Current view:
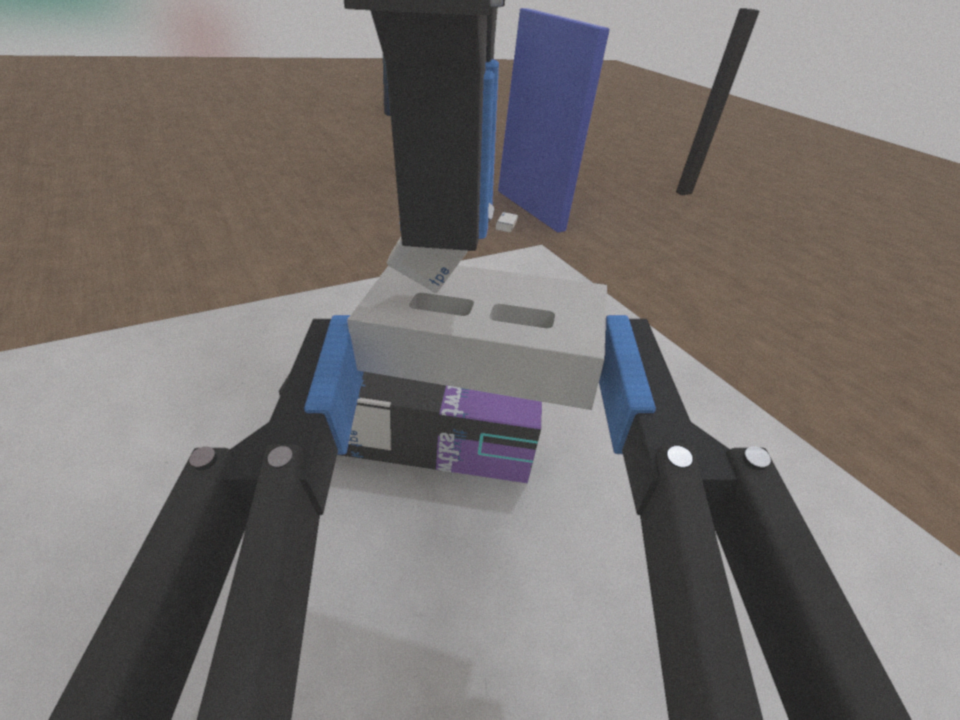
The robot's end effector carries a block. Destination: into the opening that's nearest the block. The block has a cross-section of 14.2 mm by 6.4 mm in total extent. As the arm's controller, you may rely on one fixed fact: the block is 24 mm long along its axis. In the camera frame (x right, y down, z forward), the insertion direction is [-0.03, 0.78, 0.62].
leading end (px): [414, 272]
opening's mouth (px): [441, 303]
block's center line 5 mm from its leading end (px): [424, 258]
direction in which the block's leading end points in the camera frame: [-0.54, 0.58, 0.61]
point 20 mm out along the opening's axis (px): [440, 229]
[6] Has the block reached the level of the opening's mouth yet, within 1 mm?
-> no
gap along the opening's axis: 0.8 cm
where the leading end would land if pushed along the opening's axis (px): [416, 299]
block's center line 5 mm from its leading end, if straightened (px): [413, 253]
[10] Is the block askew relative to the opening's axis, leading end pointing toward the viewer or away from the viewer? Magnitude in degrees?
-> away, 11.0°
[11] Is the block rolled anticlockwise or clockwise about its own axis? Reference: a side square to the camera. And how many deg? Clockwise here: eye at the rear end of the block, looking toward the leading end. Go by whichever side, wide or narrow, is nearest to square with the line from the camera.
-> anticlockwise, 7.0°
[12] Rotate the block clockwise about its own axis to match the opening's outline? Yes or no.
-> yes
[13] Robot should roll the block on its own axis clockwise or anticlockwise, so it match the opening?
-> clockwise
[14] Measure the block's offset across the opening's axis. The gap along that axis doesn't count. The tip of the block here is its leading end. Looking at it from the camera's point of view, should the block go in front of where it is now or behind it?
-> front
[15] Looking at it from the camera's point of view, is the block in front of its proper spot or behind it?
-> behind
